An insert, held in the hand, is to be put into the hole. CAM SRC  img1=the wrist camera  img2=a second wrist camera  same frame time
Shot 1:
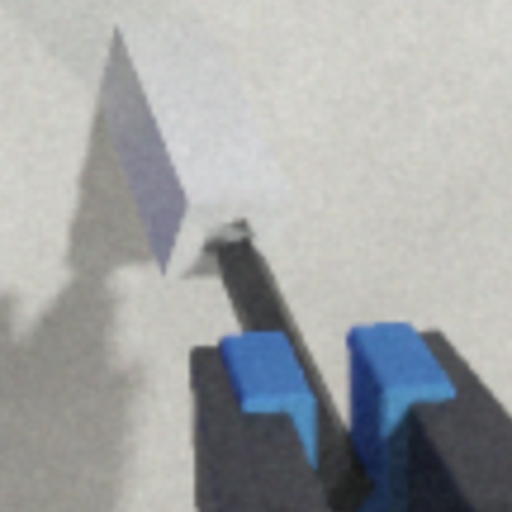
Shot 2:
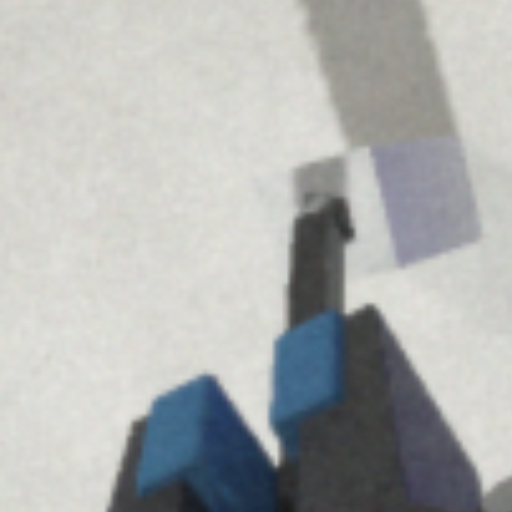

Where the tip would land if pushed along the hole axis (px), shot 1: [229, 236]
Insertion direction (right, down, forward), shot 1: [-0.21, -0.63, 0.75]
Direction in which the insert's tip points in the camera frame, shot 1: [-0.03, -0.24, 0.97]
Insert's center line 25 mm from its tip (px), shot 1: [270, 330]
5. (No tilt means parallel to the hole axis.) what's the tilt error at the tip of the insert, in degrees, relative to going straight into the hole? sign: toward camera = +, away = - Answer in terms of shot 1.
-28°
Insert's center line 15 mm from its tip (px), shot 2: [313, 285]
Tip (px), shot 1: [239, 258]
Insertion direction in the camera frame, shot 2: [0.38, -0.23, 0.90]
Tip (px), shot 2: [314, 233]
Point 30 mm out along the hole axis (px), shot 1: [295, 400]
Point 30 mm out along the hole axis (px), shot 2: [234, 245]
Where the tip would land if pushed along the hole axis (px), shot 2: [327, 230]
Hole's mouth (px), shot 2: [325, 223]
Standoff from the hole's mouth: 4.6 mm
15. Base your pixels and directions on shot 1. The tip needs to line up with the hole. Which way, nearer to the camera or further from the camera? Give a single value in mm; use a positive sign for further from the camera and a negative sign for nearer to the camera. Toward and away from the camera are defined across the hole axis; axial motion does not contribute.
0.8
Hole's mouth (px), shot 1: [228, 240]
